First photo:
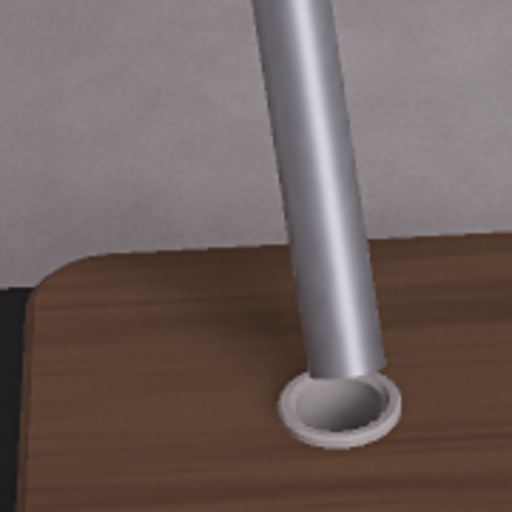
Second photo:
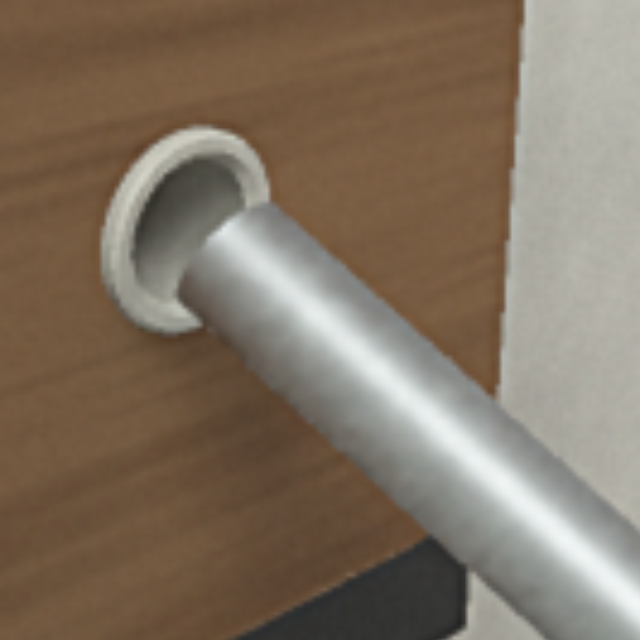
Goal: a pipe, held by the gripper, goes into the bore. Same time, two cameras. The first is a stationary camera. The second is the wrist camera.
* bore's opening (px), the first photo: (339, 400)
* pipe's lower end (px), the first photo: (347, 371)
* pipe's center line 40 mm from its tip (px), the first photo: (297, 42)
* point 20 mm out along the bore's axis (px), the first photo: (332, 266)
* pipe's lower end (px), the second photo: (228, 254)
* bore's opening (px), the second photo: (197, 233)
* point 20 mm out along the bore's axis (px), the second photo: (410, 303)
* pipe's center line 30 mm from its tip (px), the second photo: (537, 533)
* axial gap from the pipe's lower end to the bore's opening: 4.3 mm
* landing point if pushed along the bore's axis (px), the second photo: (185, 239)
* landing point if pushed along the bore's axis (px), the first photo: (348, 398)
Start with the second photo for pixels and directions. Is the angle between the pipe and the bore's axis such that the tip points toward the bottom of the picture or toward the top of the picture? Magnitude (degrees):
up, 22°
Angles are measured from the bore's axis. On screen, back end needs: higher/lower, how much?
Higher, 22°
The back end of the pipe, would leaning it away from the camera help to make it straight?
No
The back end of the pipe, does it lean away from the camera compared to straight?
Yes
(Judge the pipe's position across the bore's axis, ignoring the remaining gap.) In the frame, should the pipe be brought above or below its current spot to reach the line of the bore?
Above
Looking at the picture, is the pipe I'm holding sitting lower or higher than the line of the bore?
lower
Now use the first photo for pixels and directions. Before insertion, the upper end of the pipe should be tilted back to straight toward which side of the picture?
Right
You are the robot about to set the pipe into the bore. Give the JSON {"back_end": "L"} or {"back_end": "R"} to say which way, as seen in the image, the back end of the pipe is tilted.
{"back_end": "L"}
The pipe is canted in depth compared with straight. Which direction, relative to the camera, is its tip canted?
Toward the camera
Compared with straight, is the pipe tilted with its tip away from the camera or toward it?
It's tilted with its tip toward the camera.
